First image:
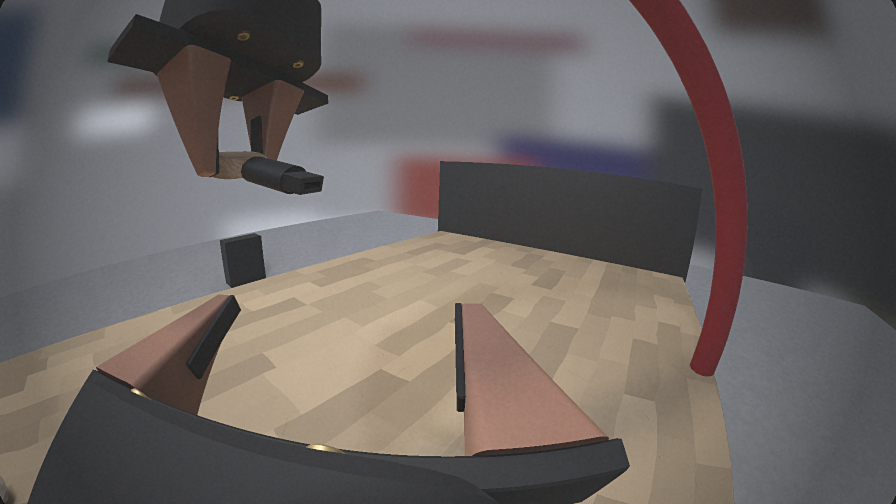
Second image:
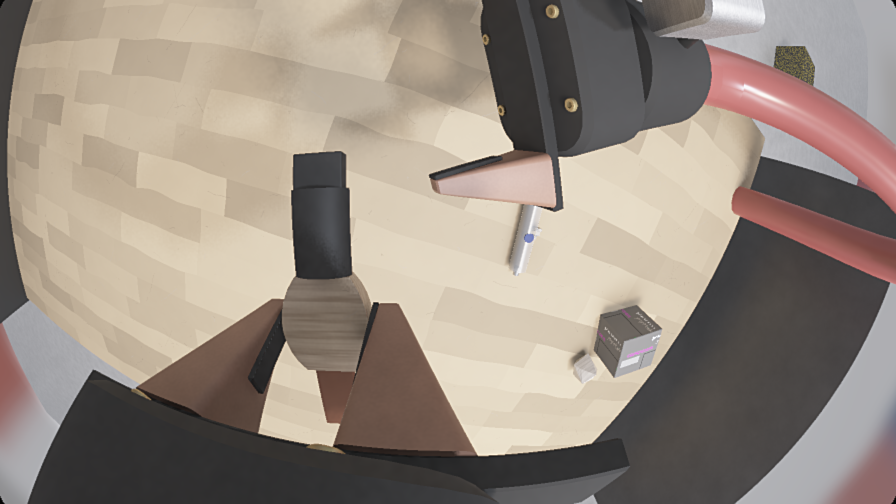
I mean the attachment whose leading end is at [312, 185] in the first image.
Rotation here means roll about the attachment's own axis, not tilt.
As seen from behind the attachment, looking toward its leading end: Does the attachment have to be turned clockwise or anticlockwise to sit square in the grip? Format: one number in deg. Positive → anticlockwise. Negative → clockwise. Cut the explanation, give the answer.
+6
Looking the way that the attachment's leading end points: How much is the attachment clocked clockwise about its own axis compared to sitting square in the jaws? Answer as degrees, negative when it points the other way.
+6
